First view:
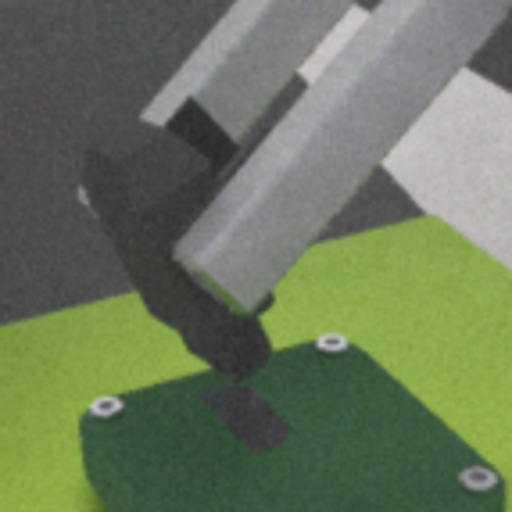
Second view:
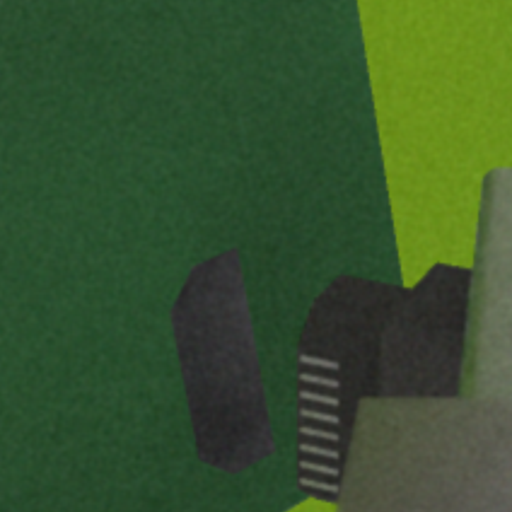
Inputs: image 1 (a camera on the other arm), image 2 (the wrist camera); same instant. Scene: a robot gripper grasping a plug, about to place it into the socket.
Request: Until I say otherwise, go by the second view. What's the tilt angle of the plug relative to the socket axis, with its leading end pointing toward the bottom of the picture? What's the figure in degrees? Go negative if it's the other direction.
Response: -1

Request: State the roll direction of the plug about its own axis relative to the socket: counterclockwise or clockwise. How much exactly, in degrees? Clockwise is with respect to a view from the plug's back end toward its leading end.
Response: Counterclockwise, 1°

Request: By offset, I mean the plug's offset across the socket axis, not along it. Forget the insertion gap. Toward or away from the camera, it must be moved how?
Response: Toward the camera

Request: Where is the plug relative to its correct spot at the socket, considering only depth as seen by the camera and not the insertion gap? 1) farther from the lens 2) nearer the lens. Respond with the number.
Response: 1

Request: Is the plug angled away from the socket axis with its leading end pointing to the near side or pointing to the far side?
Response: Near side

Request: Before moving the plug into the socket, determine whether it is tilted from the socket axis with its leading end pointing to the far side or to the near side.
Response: Near side

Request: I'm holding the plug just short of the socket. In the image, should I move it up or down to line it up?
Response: up

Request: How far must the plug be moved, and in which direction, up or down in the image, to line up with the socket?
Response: 1 mm up
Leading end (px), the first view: (234,353)
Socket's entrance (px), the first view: (247,415)
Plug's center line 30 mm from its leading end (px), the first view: (149,186)
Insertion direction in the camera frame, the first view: [0.04, 0.77, 0.64]
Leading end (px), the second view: (317,396)
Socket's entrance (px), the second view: (221,368)
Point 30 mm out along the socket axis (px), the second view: (469,418)
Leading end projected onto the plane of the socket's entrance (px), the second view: (234,378)
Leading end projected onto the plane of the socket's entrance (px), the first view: (236,412)

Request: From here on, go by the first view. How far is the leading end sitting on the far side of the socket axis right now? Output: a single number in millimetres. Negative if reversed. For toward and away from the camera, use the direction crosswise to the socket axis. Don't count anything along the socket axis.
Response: 1

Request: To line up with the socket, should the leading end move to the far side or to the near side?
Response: Near side

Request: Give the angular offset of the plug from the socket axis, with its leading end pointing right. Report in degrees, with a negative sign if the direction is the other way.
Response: 22

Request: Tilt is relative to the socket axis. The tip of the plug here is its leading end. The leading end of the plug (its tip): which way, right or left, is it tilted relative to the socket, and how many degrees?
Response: Right, 22°
